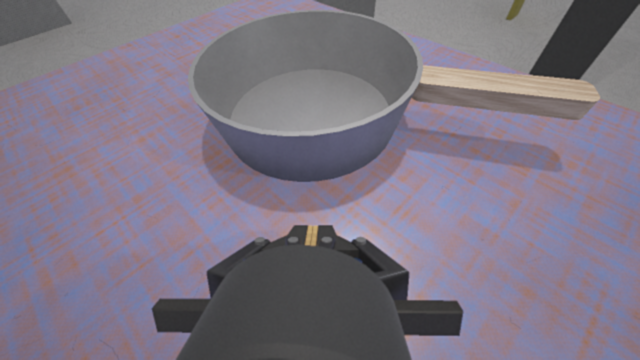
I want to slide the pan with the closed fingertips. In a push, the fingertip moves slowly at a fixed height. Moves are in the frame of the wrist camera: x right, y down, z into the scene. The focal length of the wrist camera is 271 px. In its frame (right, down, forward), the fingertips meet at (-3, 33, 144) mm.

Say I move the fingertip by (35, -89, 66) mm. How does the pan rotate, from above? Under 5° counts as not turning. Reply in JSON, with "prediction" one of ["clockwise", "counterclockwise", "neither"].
{"prediction": "counterclockwise"}
